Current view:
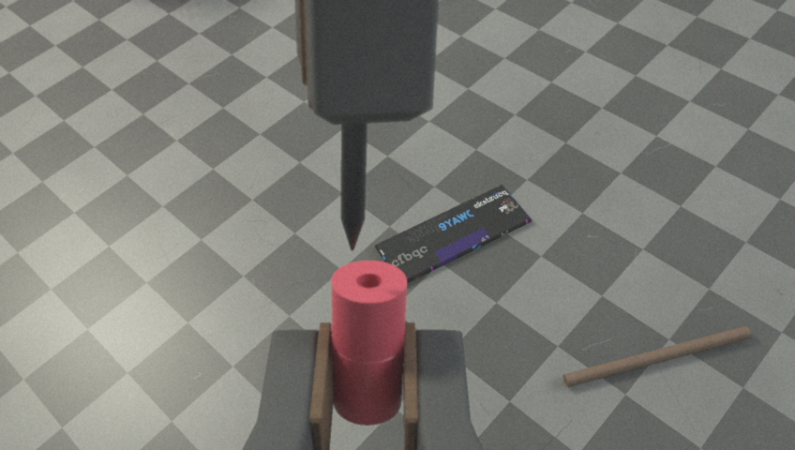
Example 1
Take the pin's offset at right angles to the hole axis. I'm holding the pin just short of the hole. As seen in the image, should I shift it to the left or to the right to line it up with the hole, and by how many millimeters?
To the right, 2.5 mm

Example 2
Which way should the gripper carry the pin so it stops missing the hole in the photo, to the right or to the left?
It should carry it to the right.
